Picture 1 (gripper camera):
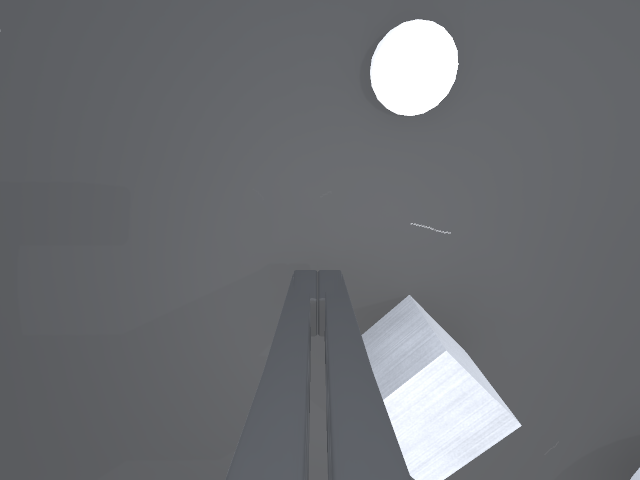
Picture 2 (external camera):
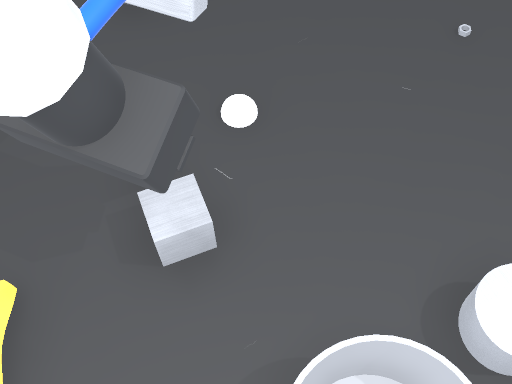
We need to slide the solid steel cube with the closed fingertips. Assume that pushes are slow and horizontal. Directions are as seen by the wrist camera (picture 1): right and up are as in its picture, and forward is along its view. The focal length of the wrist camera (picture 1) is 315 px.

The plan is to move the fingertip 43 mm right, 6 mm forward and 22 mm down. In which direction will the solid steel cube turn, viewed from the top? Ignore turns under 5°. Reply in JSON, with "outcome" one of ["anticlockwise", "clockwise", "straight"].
{"outcome": "clockwise"}
